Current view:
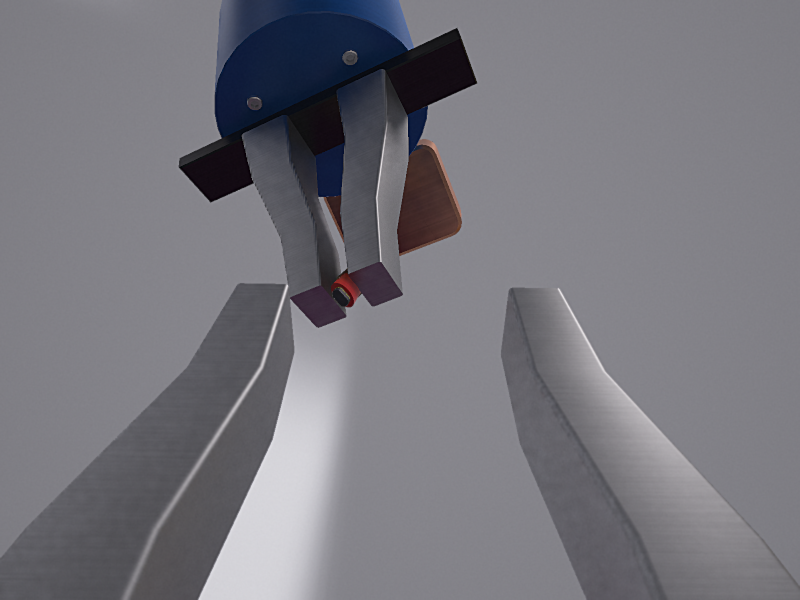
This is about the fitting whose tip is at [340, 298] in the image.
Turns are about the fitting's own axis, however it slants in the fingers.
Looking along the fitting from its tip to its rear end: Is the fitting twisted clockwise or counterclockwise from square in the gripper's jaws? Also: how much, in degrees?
counterclockwise, 18 degrees
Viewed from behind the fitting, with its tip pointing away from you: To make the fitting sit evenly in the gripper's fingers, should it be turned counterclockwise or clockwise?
counterclockwise
